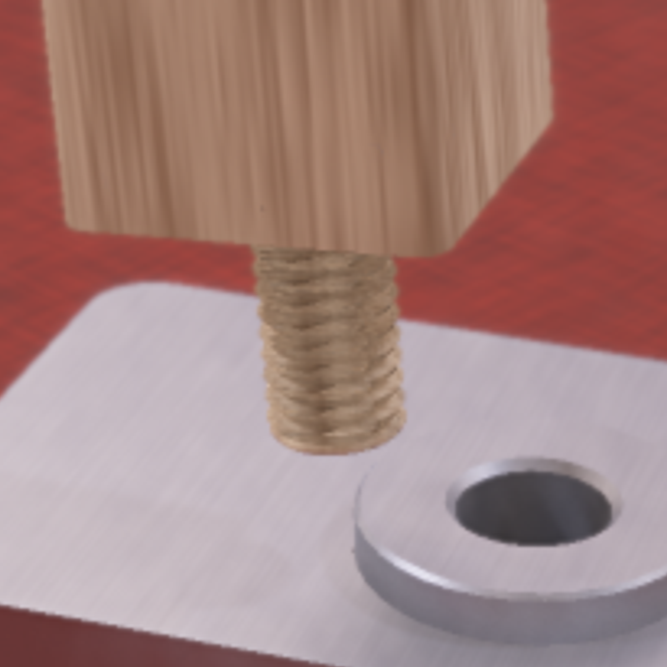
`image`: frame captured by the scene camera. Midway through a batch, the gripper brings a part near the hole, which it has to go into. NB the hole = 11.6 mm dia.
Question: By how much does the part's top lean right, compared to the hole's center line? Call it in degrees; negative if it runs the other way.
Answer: -4

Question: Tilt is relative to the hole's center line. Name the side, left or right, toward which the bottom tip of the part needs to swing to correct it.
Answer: left

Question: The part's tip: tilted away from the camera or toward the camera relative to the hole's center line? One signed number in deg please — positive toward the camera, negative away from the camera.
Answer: 3

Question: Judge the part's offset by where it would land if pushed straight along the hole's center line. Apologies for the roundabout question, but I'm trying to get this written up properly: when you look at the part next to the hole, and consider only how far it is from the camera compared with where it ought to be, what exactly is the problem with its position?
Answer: It's too close to the camera

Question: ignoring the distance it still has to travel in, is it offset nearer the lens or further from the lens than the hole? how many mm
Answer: nearer the lens, 2.6 mm

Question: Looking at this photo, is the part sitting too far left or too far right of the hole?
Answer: It's sitting too far left.

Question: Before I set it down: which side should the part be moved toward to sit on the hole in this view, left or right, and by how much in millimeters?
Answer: Right, 14.2 millimeters

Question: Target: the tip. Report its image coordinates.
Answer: (337, 427)

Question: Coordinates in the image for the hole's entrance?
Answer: (533, 501)

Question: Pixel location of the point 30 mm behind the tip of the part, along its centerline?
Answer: (303, 14)

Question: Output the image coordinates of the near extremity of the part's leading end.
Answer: (335, 457)

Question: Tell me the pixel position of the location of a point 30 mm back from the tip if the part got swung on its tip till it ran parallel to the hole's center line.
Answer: (333, 21)

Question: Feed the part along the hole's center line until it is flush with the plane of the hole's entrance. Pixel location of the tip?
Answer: (339, 516)
